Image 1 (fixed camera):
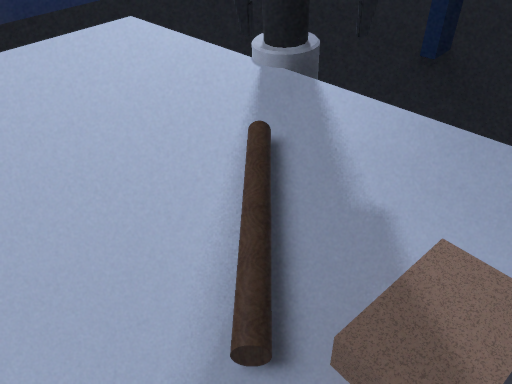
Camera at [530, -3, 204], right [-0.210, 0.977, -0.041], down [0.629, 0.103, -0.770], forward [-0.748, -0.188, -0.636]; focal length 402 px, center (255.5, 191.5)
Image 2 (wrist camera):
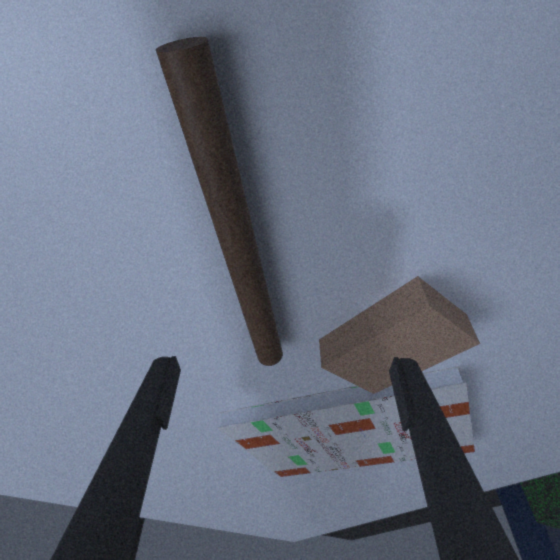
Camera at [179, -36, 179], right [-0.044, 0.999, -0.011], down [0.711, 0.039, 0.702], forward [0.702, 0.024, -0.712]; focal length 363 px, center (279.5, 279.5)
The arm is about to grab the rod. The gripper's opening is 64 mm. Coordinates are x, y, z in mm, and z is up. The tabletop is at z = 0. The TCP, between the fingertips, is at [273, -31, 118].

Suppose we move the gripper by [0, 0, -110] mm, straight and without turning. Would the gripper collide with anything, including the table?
Yes

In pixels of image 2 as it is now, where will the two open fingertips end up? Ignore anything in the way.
[223, 179] and [346, 178]

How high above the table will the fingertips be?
8 mm

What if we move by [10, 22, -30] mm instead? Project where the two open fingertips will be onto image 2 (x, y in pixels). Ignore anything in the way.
[258, 312] and [426, 312]

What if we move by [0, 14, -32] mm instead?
[234, 287] and [409, 287]

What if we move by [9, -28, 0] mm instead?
[93, 374] and [294, 375]

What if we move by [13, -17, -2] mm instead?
[133, 376] and [326, 377]

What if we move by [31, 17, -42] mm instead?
[248, 321] and [392, 321]

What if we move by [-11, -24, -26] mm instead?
[118, 273] and [310, 273]

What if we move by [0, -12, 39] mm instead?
[89, 511] and [374, 514]

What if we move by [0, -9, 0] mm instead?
[149, 361] and [361, 362]
